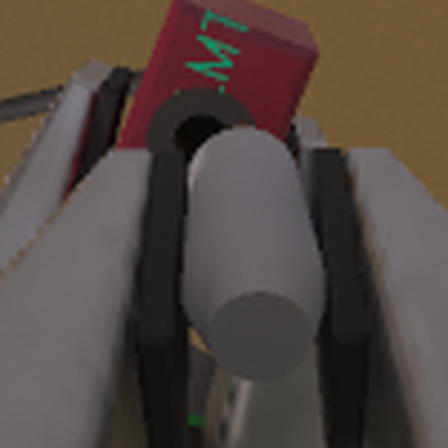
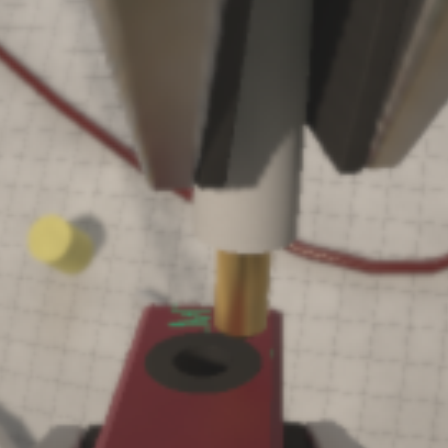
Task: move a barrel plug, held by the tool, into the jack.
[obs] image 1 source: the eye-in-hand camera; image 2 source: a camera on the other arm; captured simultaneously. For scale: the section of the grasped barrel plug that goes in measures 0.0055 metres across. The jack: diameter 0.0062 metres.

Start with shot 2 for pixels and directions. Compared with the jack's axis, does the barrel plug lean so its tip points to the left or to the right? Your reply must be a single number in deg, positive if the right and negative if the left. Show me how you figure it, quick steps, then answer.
Tip at [239, 329]
30 mm back along its center line: [254, 36]
If it were straight, that would be at [242, 35]
The difference has a component of 12.3 px to the right
At about 11.07 px/mm, that's 12.3 / 11.07 = 1.1 mm
Its back end leans asin(1.1 / 30) = 2° that way, so its tip points to the left
Answer: -2
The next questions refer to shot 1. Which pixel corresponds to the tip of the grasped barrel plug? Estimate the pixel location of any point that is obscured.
[240, 146]
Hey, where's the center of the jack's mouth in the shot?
[202, 142]
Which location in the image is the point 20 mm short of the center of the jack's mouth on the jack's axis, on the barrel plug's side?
[193, 197]
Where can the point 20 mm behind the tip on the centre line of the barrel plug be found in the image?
[246, 210]
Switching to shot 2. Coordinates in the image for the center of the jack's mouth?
[203, 361]
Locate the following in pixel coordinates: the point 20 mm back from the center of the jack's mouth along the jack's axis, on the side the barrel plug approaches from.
[200, 176]
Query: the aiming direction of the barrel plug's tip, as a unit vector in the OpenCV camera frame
[-0.04, 0.94, 0.33]
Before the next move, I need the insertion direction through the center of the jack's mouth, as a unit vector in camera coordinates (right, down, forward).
[0.00, 0.95, 0.31]
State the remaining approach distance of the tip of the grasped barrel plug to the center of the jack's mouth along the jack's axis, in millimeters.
2.9 mm
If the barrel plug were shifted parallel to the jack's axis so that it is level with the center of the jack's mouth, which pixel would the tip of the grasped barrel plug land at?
[239, 353]
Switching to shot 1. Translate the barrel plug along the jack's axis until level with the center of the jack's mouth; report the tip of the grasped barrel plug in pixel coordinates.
[240, 139]
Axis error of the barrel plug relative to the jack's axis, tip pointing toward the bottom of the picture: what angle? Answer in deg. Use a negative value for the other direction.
-2
